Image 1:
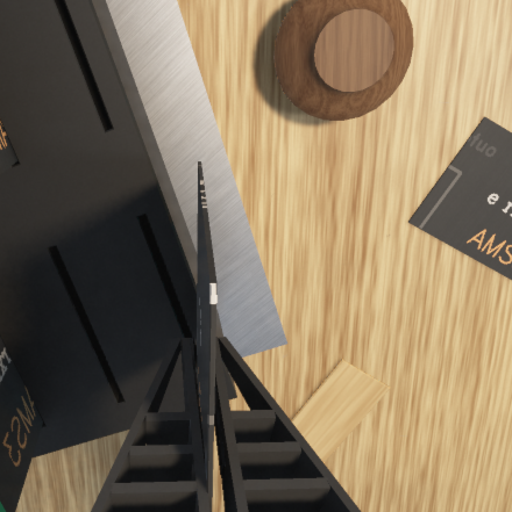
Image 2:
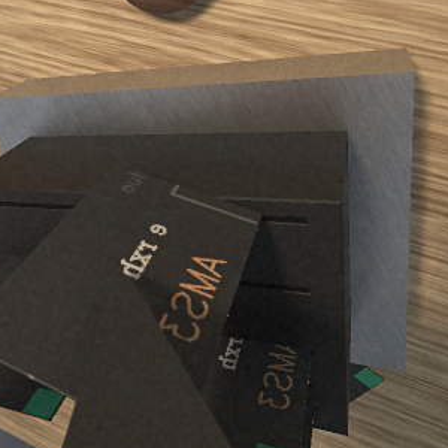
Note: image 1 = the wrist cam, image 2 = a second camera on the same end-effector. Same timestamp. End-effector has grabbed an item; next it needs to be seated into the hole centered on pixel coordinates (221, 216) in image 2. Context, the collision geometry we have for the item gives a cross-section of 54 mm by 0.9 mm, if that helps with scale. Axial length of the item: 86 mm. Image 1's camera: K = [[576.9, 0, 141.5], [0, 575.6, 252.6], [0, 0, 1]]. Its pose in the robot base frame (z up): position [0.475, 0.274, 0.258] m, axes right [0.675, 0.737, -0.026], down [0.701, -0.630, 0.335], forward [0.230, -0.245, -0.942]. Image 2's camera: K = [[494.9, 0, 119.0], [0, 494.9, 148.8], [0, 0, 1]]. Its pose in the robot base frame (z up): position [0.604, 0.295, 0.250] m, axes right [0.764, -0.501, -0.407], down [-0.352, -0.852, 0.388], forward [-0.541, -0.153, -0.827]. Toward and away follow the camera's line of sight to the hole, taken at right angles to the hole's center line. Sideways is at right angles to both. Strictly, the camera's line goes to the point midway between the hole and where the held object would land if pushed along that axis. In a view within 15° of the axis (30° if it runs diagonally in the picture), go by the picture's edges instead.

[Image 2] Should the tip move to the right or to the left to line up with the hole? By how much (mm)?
right, 15.6 mm
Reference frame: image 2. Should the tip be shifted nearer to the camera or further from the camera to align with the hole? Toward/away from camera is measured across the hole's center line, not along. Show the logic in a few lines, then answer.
Image 2: tip at [184, 188], hole at [221, 216]
Image 1: tip at [198, 255], hole at [174, 300]
Let g be the gap along the axis, d the offset away from image 2's camera, and s the offset to the right in image 2
s ≈ -15.6 mm
In image 2 it looks -3.4 mm out along the axis: 0.55 g + 0.83 d + 0.07 s = -3.4
In image 1 it looks 7.7 mm across the axis (right is positive): -0.96 d - 0.27 s = 7.7
Solving: g = 1.3 mm, d = -3.6 mm
Answer: further
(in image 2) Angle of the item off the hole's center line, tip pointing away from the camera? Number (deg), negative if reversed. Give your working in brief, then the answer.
Tip at [184, 188]
50 mm back along its center line: [127, 280]
If it were straight, that would be at [128, 274]
The difference has a component of 6.3 px further from the camera
At about 2.76 px/mm, that's 6.3 / 2.76 = 2.3 mm
Its rear end leans asin(2.3 / 50) = 3° that way, so its tip points nearer to the camera
Answer: -3
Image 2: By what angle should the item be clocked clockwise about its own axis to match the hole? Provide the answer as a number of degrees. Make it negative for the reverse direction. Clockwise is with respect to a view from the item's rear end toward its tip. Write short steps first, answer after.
Across its tip, its midline runs from [118, 165] to [258, 212]
Matched to the hole, that would run from [119, 185] to [260, 191]
So it's rolled about 19° clockwise
Answer: -19
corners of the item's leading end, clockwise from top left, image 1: [197, 166], [201, 166], [199, 336], [196, 336]
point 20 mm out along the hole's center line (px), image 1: [176, 332]
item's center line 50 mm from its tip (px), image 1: [203, 339]
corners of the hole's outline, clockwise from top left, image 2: [148, 210], [305, 218], [305, 224], [149, 215]
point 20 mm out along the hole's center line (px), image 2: [206, 248]
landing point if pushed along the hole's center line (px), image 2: [185, 186]
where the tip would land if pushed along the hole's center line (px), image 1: [198, 254]
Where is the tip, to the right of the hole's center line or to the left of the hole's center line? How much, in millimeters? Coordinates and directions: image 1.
right, 8.5 mm
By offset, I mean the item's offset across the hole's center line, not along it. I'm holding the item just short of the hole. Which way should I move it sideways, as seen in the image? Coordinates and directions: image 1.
Left.
